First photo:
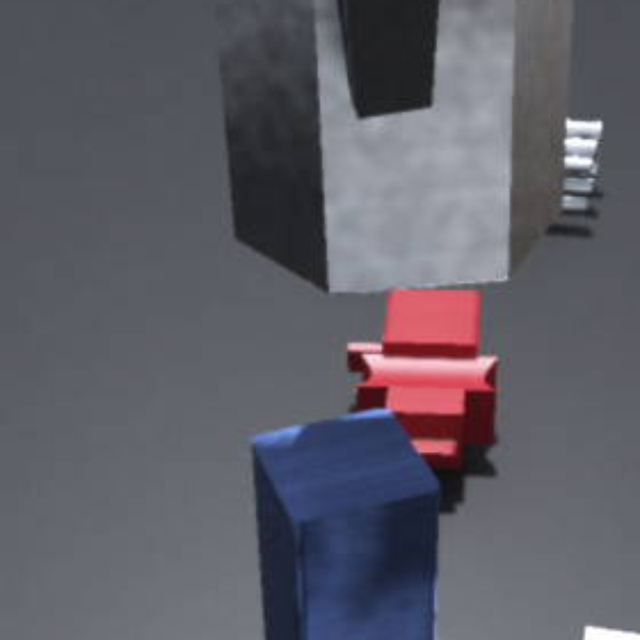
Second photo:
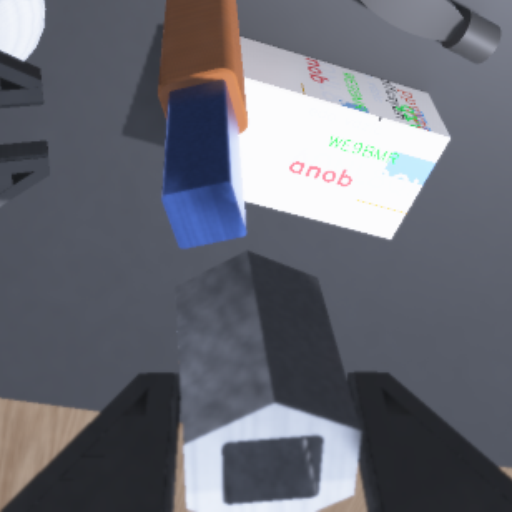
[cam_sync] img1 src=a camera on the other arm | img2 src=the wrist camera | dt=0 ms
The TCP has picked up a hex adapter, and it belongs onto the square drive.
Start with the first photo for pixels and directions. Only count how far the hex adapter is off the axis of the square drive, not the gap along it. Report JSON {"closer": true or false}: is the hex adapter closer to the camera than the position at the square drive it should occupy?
{"closer": false}
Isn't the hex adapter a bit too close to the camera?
No
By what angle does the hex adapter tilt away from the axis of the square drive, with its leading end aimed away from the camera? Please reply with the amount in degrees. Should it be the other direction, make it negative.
-4
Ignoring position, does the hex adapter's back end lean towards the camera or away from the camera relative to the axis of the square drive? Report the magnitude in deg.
4° away
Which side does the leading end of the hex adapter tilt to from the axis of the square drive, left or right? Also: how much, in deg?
1° right
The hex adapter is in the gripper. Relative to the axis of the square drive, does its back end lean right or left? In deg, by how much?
1° left
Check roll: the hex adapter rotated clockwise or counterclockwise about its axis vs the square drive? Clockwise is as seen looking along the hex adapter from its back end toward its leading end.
Clockwise
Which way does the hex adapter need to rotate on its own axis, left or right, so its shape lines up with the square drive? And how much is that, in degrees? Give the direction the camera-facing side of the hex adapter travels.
14° right
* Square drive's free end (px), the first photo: (343, 462)
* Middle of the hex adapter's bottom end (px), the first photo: (398, 227)
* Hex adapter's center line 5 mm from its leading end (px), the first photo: (397, 167)
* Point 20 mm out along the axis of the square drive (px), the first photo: (338, 246)
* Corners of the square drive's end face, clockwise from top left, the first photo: (248, 436), (387, 406), (443, 489), (293, 523)
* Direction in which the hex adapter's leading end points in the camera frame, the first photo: [0.07, 0.83, 0.56]
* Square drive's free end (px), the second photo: (204, 216)
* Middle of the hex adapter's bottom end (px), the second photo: (246, 311)
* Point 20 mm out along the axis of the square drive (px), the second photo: (205, 297)
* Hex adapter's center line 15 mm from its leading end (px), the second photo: (258, 385)
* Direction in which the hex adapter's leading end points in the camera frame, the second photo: [-0.08, -0.50, 0.86]
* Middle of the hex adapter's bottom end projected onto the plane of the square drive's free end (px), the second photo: (241, 238)
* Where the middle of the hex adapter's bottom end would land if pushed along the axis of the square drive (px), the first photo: (397, 413)
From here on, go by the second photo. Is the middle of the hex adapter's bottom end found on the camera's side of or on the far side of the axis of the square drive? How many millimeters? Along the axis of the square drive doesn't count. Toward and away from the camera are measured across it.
6 mm to the far side
